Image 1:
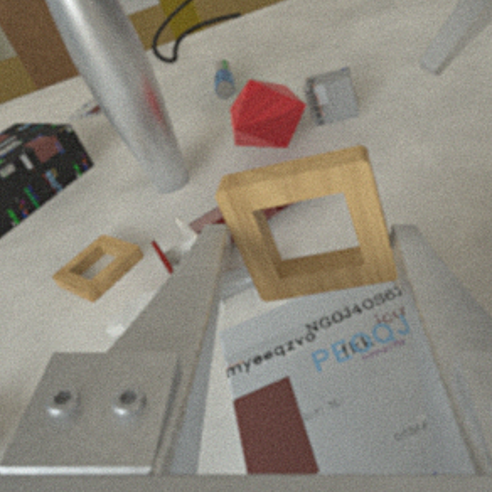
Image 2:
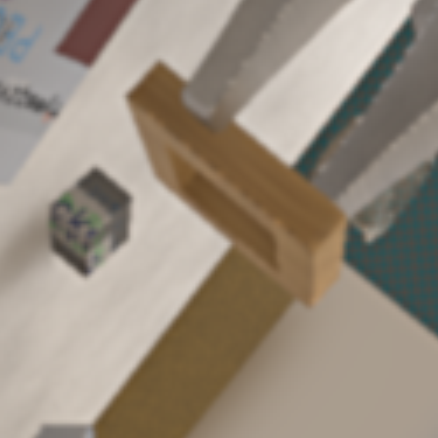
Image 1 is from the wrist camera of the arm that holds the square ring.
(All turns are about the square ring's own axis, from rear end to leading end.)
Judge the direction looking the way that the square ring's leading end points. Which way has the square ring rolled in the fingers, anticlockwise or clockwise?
anticlockwise
